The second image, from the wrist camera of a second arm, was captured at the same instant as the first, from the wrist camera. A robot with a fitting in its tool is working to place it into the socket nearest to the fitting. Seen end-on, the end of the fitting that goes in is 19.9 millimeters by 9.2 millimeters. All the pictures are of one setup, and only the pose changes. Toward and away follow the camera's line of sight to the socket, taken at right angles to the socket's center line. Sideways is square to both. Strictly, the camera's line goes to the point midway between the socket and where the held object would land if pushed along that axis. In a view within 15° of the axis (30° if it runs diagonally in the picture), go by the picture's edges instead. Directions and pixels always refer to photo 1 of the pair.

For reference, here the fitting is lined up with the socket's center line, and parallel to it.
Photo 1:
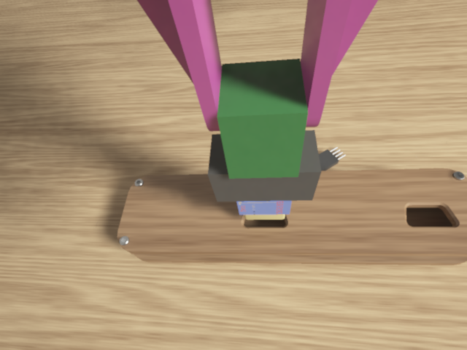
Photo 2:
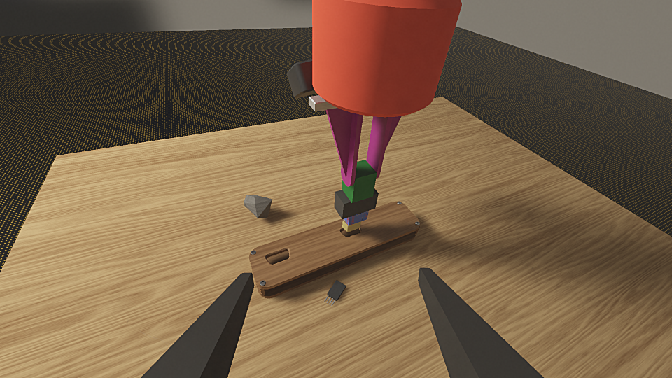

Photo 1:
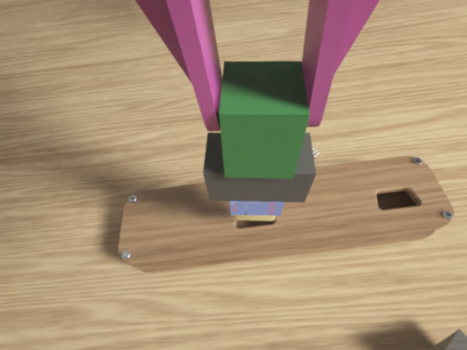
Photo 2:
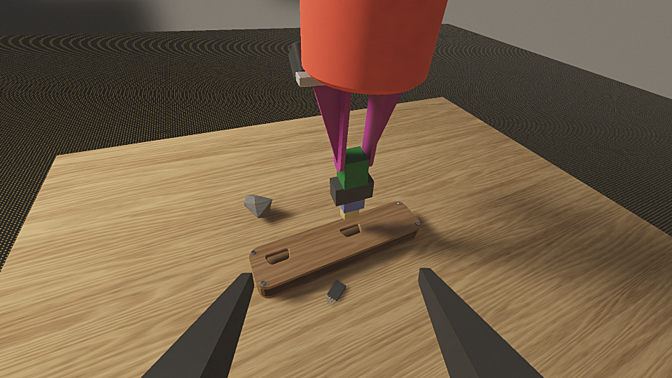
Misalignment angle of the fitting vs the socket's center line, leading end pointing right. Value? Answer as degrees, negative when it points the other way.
-4
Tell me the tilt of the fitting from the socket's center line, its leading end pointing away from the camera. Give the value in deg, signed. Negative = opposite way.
0
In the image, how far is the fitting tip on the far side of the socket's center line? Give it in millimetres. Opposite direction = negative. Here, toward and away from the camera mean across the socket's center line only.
-5.8
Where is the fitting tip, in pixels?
(254, 212)
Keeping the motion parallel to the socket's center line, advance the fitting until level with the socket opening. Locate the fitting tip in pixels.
(255, 225)
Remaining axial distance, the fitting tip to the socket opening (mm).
18.1 mm

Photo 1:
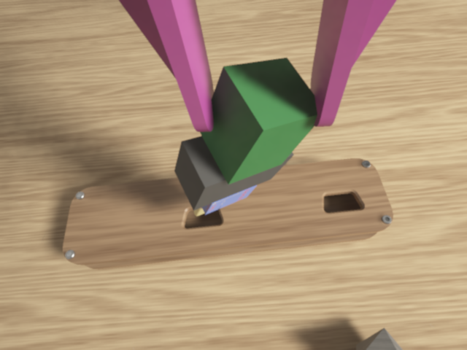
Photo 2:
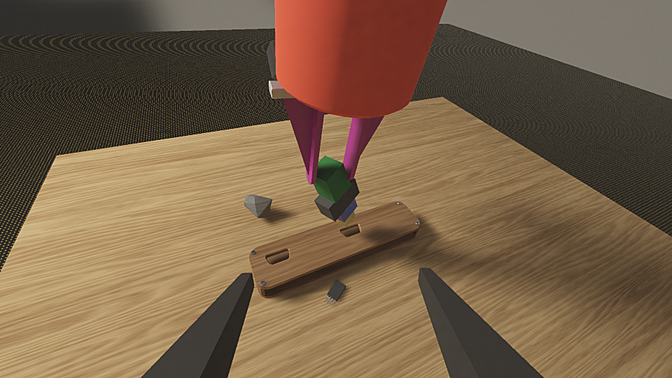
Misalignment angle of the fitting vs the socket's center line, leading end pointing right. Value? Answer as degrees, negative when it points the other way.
-19
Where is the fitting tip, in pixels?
(209, 202)
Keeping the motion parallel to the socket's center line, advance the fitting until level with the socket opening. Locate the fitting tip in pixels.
(213, 215)
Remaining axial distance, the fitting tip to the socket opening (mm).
20.8 mm

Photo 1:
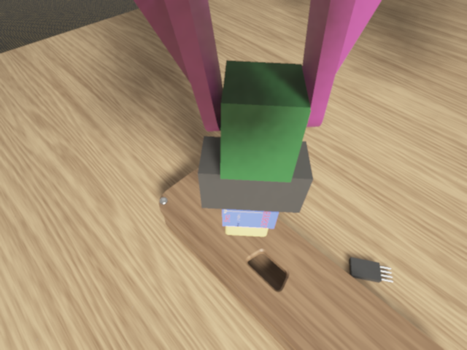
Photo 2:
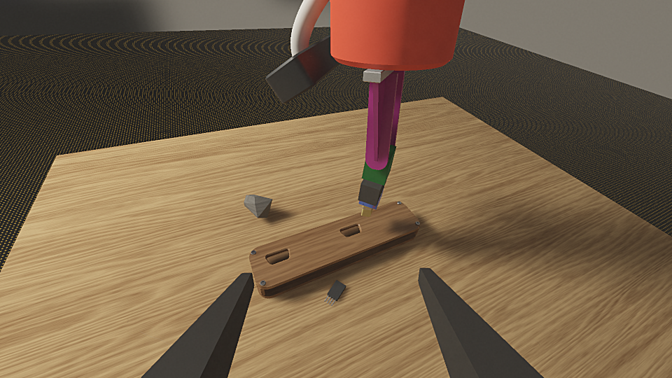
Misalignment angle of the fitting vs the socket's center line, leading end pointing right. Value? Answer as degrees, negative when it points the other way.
-1
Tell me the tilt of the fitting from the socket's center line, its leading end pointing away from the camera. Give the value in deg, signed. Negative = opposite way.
-2
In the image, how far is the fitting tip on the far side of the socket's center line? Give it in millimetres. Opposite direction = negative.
8.7
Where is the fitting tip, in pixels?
(245, 227)
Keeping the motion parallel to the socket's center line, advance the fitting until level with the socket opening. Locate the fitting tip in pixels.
(244, 246)
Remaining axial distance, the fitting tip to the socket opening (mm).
23.4 mm
